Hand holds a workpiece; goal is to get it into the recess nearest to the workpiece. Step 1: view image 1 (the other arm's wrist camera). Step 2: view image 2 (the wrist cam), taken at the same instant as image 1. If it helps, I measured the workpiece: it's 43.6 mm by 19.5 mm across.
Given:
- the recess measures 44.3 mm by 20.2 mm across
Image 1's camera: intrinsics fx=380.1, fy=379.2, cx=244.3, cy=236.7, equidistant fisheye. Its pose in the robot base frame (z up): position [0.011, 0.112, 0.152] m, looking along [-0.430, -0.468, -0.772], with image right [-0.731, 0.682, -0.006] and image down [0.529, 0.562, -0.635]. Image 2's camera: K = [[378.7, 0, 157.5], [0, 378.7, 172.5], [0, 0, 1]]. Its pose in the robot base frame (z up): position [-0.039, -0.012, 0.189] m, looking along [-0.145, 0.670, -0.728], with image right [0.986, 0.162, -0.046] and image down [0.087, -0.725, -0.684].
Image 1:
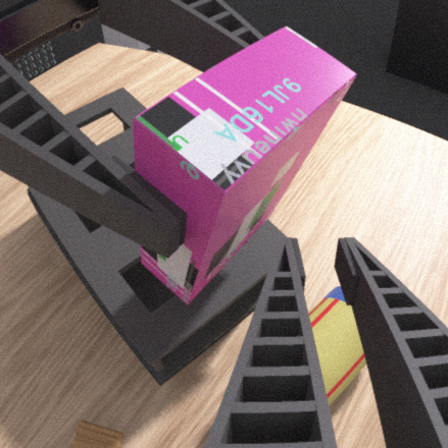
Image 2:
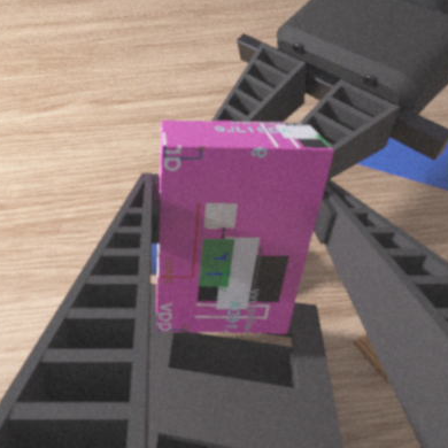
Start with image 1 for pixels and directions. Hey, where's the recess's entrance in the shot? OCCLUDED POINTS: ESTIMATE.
(183, 256)
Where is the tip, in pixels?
(209, 238)
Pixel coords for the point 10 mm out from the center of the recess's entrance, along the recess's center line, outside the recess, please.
(182, 242)
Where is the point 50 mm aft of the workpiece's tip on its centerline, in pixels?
(241, 145)
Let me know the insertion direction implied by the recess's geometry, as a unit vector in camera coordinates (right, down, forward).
[-0.11, 0.53, 0.84]
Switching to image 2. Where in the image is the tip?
(217, 310)
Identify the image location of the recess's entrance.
(232, 349)
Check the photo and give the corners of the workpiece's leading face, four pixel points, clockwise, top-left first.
(156, 289), (271, 291), (286, 334), (156, 332)
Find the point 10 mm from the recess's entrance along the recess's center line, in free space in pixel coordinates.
(235, 334)
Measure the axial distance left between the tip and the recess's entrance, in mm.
13.7 mm
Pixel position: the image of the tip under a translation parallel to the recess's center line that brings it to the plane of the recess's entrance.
(214, 331)
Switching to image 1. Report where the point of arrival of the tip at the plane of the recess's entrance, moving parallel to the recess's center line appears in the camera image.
(208, 258)
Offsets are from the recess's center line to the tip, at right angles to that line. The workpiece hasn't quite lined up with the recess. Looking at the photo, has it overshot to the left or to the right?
It has overshot to the right.
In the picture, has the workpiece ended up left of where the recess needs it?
No
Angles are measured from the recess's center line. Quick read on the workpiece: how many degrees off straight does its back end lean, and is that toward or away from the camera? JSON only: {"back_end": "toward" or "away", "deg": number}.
{"back_end": "toward", "deg": 8}
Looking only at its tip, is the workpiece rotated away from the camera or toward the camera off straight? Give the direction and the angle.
Away from the camera, 8°
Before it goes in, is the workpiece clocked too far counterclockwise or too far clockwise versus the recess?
counterclockwise
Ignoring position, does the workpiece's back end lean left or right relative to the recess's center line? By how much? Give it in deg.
Right, 6°
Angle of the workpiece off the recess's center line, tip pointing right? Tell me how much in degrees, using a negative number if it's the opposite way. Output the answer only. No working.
-6
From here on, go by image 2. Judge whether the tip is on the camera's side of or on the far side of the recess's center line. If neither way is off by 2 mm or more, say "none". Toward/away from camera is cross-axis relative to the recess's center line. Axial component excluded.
Far side
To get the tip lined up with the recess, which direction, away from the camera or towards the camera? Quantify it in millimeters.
Towards, 5.3 mm
